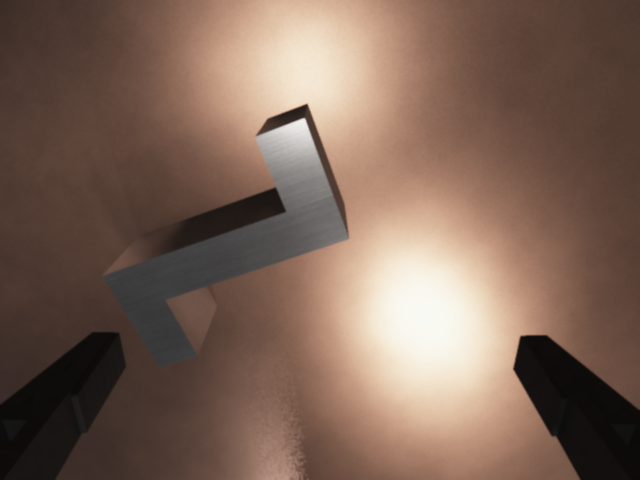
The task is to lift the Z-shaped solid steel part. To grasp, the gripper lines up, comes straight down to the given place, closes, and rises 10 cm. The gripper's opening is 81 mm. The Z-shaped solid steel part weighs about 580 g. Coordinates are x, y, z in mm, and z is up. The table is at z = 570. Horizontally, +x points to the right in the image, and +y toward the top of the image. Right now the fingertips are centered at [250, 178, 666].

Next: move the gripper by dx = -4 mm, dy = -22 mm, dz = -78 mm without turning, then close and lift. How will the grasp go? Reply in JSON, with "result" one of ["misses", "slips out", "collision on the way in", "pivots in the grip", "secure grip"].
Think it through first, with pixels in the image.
Open fingertips: [202, 270] and [415, 271]
Their height above the table: 18 mm
Way in: a finger hits the Z-shaped solid steel part at [190, 291].
Answer: {"result": "collision on the way in"}
